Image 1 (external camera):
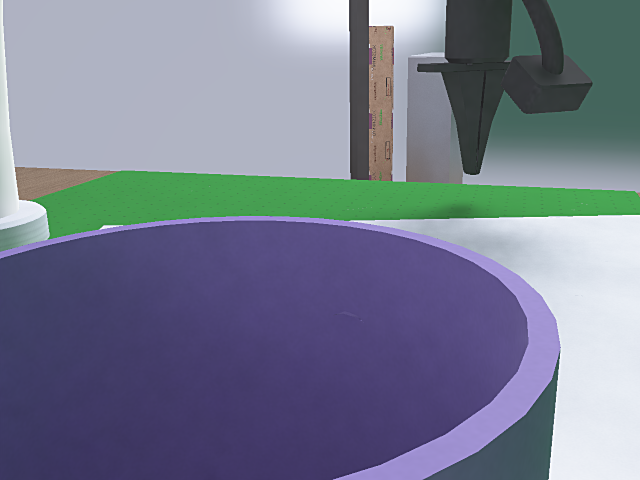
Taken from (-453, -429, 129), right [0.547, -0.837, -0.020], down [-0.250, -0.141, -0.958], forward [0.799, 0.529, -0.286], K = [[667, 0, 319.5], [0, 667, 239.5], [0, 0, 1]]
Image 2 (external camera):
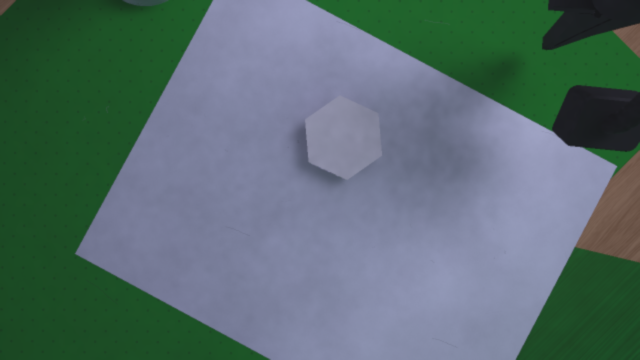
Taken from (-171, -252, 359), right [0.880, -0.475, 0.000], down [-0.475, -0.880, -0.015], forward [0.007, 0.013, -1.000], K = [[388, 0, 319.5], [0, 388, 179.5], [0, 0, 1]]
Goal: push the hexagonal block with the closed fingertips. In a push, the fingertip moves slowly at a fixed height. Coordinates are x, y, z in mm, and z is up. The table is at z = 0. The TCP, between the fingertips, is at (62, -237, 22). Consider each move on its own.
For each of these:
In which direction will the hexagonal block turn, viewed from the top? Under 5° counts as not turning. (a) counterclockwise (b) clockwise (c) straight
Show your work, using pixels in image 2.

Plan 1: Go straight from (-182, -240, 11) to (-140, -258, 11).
Center of mass: (342, 138)
Path: (302, 179) to (353, 175)
Looking along the push, its line passes 34 mm right of the center of mass.
Pushing on the right turns it counterclockwise.
Answer: a

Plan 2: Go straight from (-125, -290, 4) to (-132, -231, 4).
Center of mass: (342, 138)
Path: (383, 198) to (346, 145)
Looking along the push, its line passes 1 mm left of the center of mass.
That leaves almost no lever to turn it.
Answer: c

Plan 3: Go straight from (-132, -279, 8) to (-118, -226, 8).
Center of mass: (342, 138)
Path: (371, 191) to (357, 133)
Looking along the push, its line passes 14 mm right of the center of mass.
Pushing on the right turns it counterclockwise.
Answer: a
